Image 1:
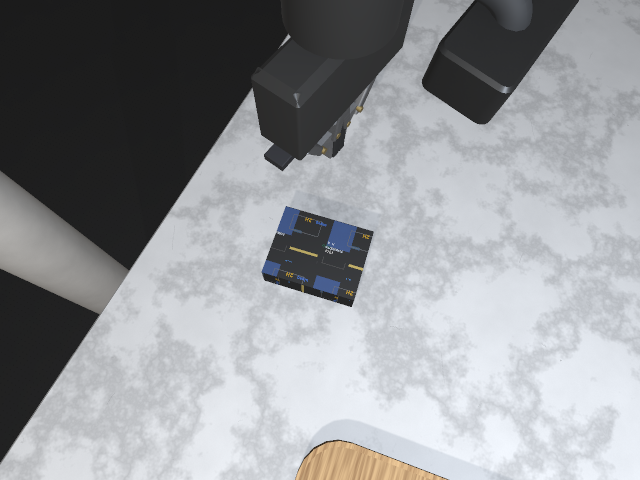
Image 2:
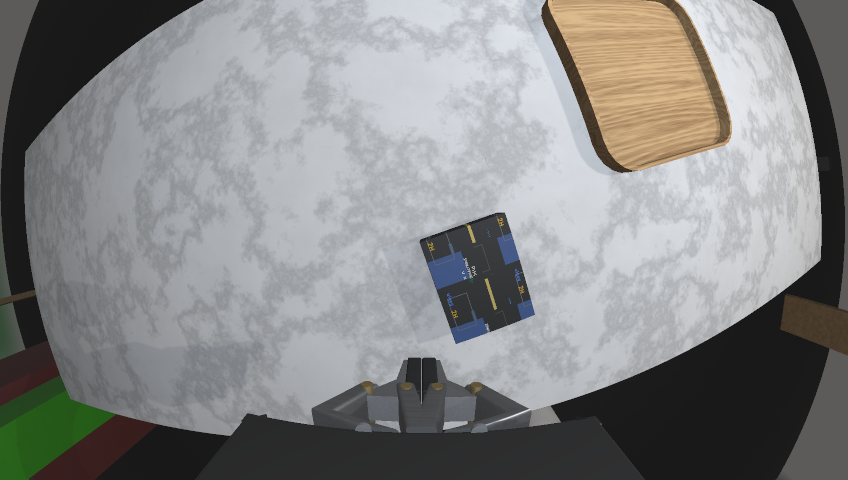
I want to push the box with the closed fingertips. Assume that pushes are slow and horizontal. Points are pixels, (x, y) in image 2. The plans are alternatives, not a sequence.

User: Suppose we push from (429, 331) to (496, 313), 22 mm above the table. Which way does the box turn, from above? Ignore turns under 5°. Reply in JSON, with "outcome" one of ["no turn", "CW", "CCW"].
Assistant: {"outcome": "CCW"}

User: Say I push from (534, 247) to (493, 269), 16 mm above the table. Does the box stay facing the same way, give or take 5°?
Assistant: Yes

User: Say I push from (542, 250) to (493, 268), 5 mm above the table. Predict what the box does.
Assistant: It slides along with almost no turn.

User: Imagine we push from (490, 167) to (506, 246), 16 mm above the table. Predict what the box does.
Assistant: It slides, and turns clockwise by about 20° (seen from above).

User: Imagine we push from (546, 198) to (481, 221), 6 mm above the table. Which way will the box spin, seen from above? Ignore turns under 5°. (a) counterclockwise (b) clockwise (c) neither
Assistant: a

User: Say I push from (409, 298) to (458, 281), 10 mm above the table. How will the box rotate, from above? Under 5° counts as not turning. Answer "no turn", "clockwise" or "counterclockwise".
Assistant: no turn
